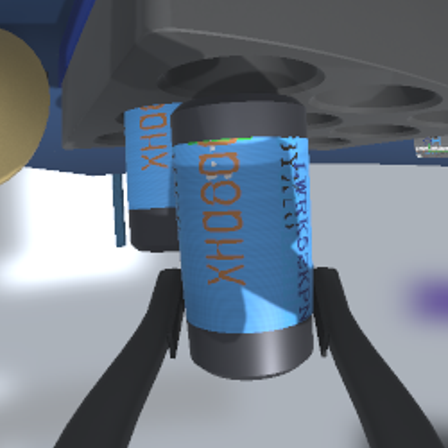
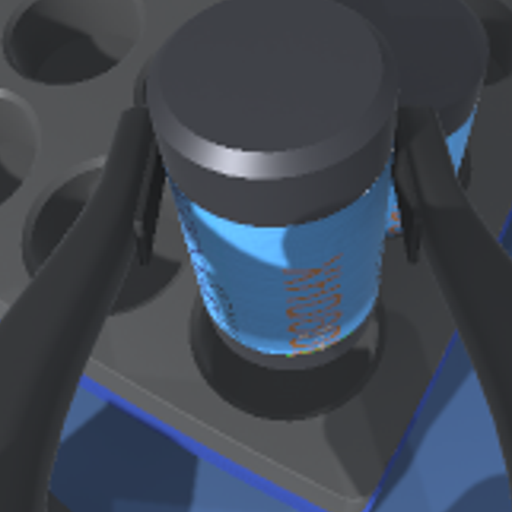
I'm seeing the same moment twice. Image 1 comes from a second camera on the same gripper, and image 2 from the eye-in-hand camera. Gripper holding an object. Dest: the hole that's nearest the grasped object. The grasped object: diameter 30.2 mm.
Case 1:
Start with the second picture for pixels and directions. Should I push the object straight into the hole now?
Not yet. Tilt the object's back end 4 degrees to the near side, pivoting on its leading end. Shift the object 1 mm left and 4 mm to the near side. Then guide it straight in.
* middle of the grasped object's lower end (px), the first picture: (237, 103)
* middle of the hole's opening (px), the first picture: (240, 81)
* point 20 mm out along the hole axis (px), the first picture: (244, 171)
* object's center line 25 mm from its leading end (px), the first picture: (243, 212)
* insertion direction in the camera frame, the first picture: [-0.04, -0.98, -0.19]
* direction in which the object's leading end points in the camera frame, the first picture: [-0.05, -0.96, -0.26]
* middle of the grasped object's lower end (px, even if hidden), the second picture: (292, 296)
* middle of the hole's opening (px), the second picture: (287, 325)
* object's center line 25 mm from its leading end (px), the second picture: (285, 223)
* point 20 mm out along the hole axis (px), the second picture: (283, 282)
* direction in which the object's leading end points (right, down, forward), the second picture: [0.05, 0.62, 0.79]
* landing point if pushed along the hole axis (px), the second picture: (292, 304)
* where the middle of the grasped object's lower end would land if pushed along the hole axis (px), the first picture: (236, 86)
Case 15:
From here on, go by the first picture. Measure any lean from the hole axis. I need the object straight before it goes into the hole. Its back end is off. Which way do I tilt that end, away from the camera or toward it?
Toward the camera.
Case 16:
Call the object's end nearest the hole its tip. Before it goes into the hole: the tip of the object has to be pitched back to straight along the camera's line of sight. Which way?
Away from the lens
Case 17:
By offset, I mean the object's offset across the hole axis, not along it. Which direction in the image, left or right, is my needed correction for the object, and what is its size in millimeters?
Right, 1 mm
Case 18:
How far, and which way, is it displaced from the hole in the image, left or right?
1 mm left
